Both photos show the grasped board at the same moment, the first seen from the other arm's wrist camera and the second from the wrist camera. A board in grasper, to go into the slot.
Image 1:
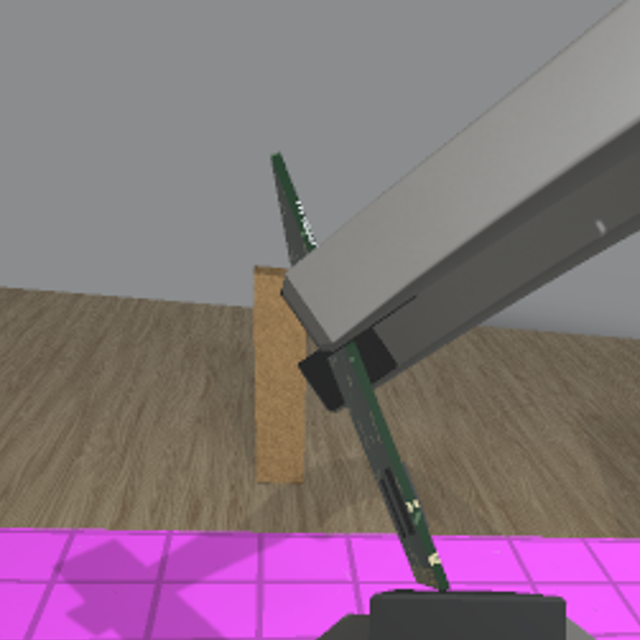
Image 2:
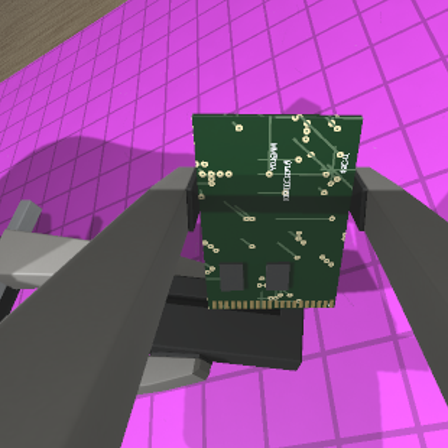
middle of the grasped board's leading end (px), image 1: (431,585)
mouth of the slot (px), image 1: (435,591)
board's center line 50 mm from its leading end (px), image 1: (328,325)
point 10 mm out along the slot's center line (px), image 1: (436,529)
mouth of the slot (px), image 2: (216,303)
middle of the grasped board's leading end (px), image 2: (271,306)
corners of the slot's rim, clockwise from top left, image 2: (153,291), (281,305), (280,315), (150,301)
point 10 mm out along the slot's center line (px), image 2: (214,293)
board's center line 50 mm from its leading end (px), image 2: (275,182)
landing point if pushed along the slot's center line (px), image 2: (271,307)
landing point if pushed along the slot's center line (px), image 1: (431,590)

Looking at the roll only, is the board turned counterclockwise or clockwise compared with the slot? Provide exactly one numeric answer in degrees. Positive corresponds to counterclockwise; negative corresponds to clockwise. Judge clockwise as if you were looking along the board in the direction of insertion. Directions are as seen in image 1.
5.8

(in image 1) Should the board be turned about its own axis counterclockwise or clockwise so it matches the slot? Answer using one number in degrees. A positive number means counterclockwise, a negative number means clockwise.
-5.8

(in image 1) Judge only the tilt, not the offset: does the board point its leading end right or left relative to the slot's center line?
right

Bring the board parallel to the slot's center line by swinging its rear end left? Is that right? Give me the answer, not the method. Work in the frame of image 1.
no

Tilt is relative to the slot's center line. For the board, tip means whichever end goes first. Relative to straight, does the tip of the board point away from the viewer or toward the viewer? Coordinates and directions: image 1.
away

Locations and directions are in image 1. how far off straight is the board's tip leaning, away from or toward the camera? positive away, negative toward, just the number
+4.5°

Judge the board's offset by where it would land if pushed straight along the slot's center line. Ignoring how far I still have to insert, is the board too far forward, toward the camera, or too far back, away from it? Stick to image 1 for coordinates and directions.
It's too far back.

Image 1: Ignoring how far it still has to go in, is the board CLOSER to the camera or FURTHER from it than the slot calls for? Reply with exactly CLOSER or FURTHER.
FURTHER

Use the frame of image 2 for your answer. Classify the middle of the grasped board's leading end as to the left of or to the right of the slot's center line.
right

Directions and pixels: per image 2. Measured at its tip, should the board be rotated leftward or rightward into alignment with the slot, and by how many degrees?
Leftward, 1.5°
